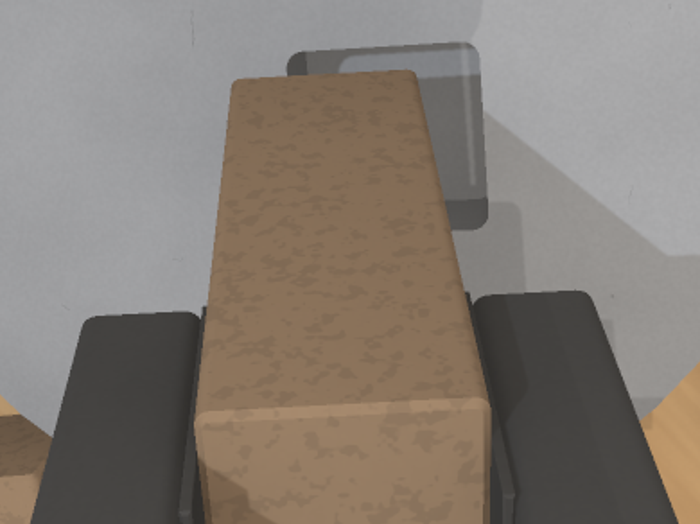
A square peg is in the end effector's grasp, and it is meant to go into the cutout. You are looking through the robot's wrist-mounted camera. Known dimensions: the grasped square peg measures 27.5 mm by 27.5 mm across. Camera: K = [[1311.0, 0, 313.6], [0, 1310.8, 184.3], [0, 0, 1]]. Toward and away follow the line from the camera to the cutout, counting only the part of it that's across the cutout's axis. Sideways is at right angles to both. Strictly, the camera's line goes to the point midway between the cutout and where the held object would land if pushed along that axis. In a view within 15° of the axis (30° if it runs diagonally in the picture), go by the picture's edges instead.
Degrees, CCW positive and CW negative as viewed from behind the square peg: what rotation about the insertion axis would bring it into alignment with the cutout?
3°

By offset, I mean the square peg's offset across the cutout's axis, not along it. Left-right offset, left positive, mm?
7.1 mm

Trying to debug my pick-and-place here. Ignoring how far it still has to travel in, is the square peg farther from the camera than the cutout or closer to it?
Farther

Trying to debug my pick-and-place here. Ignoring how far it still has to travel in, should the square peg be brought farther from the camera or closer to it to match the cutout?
Closer

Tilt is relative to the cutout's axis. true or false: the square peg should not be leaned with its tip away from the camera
false

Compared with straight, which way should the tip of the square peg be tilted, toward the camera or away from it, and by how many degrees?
Away from the camera, 5°

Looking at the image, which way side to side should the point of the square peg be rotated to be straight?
Right

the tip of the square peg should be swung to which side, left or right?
right
